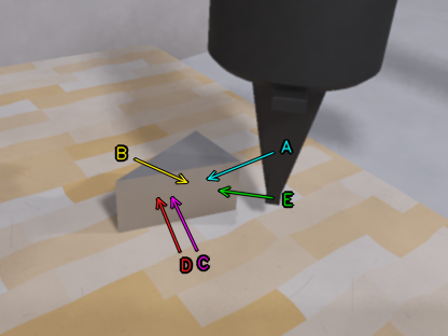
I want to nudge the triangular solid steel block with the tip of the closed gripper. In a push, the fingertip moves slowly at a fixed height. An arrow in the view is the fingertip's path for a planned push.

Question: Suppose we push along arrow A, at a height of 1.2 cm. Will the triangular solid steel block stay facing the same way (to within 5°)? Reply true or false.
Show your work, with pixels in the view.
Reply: The push goes from (273, 152) to (208, 178).
In the view, it goes mostly left.
The center of mass is at (185, 181). Projected to the push's height, it's at (185, 187).
The push's line passes through the center of mass.
Pushing left, through the center of mass, slides it with almost no turn.
Answer: true
